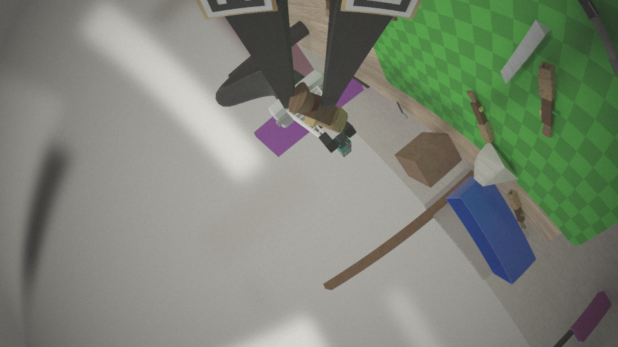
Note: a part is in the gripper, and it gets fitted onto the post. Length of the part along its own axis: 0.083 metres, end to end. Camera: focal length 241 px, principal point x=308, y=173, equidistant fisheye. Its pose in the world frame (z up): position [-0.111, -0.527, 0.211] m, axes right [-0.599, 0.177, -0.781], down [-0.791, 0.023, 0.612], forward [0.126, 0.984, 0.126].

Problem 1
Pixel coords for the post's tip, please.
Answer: x=340, y=137
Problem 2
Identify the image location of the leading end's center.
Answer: x=337, y=121
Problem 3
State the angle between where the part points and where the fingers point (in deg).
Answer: 23°
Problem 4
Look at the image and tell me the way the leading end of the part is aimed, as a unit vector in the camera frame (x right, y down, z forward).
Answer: [0.31, -0.08, 0.95]
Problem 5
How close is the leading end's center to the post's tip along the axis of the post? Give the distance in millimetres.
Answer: Can't tell exactly from nearly end-on: about 54 to 80 mm. A look from the side would help.
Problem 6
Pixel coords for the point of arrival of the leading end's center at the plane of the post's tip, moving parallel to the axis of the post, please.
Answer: x=341, y=136
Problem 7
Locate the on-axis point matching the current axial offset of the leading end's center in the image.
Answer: x=336, y=122
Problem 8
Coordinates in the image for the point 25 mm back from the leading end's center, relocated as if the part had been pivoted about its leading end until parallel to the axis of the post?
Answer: x=334, y=112
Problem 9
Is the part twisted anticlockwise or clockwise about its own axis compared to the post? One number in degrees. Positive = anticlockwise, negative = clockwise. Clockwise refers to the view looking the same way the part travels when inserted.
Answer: 27
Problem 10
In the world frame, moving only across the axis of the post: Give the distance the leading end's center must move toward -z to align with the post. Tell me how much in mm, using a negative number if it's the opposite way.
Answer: -1.1
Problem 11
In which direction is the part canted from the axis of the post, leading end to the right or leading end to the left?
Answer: right
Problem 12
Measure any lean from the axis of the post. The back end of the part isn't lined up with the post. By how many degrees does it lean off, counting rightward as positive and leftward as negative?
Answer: -8°
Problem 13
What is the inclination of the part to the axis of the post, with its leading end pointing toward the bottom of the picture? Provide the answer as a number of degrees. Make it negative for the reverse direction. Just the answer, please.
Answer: -6
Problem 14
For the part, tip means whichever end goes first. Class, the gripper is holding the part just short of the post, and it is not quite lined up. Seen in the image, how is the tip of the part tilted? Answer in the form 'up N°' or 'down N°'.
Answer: up 6°
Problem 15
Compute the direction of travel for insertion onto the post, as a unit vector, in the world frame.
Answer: [0.00, 1.00, 0.00]
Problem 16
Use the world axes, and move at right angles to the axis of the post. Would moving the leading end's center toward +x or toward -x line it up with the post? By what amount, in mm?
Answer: -x, 0.4 mm
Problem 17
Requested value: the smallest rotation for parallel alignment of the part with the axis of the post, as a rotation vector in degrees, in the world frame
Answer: [10, 0, 0]
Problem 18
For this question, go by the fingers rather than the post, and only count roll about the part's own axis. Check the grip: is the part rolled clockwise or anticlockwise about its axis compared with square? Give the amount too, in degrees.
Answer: clockwise, 23°
